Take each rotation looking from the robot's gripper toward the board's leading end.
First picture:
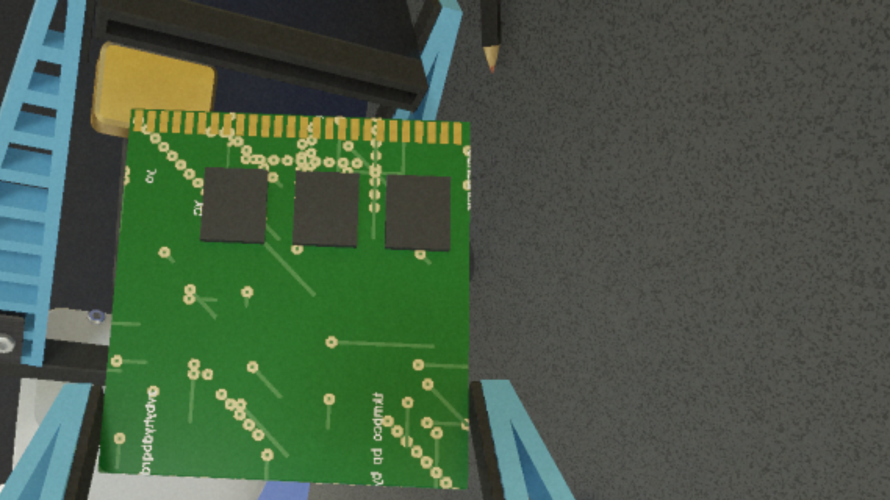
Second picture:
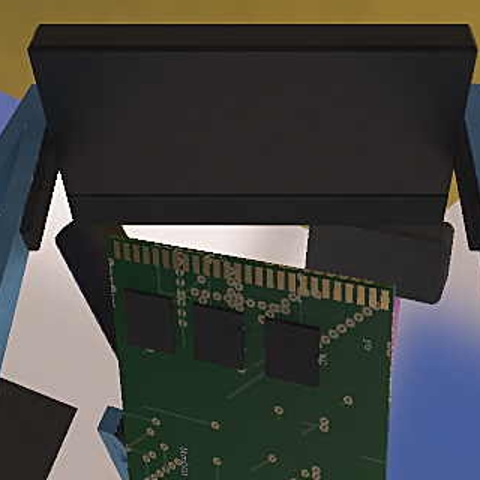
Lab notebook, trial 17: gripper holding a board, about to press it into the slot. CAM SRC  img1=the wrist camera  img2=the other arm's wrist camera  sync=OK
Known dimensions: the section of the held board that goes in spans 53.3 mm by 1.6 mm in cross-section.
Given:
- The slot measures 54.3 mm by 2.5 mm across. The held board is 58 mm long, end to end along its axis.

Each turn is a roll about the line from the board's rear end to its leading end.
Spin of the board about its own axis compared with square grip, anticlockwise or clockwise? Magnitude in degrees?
clockwise, 0.9°
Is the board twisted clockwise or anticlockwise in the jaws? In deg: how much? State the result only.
clockwise, 0.9°
